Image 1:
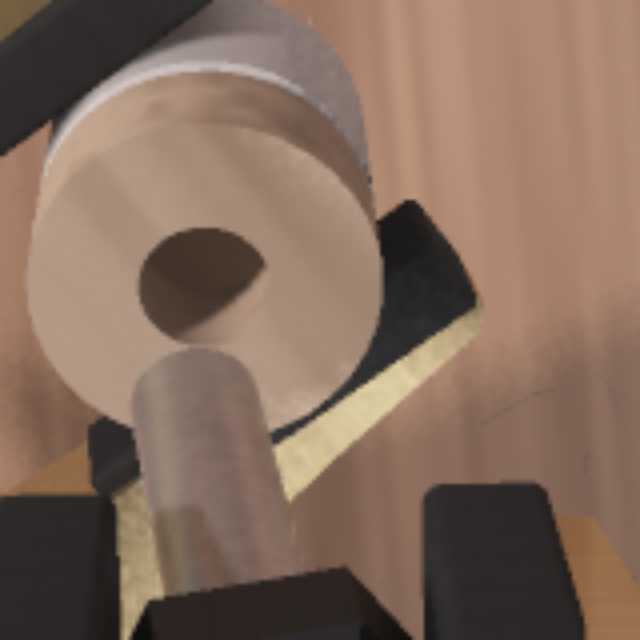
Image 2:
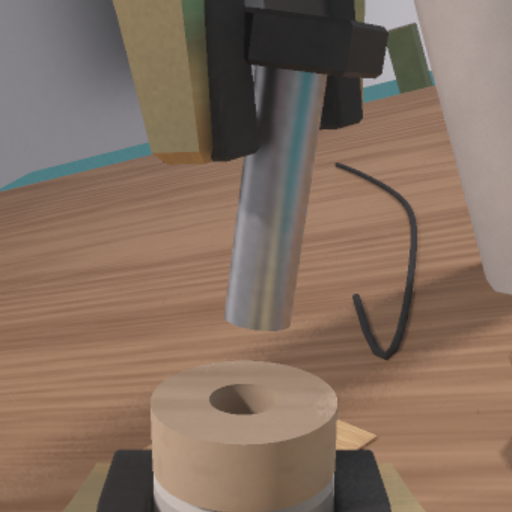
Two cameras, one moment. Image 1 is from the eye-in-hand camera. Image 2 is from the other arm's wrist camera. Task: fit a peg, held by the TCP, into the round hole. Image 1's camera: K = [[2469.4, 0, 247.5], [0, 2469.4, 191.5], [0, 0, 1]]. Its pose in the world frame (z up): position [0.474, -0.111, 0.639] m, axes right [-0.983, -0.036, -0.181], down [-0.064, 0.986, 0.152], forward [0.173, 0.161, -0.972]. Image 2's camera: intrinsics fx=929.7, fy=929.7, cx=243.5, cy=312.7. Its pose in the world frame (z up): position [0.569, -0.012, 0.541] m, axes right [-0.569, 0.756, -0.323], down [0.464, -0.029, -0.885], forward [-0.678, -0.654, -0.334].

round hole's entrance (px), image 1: [204, 287]
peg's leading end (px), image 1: [194, 403]
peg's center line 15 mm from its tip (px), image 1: [230, 562]
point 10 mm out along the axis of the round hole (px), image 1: [203, 368]
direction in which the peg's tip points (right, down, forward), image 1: [-0.14, -0.46, 0.88]
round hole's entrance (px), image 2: [243, 398]
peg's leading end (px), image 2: [257, 320]
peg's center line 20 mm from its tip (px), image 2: [282, 134]
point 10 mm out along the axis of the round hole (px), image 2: [243, 317]
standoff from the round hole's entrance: 10.3 mm
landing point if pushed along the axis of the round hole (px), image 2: [256, 405]
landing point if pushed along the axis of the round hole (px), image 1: [197, 319]

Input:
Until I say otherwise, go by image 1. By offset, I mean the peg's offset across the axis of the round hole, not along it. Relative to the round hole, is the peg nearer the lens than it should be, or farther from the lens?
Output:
Farther

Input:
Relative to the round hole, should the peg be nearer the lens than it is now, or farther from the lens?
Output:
Nearer

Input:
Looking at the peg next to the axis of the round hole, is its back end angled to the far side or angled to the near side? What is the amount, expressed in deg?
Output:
3.1° to the far side

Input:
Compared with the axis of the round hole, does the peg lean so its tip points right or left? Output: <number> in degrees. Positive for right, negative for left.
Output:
-7.8

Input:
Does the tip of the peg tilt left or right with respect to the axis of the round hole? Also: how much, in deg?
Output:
7.8° left

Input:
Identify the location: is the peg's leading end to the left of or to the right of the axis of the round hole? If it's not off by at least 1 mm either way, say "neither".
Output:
neither
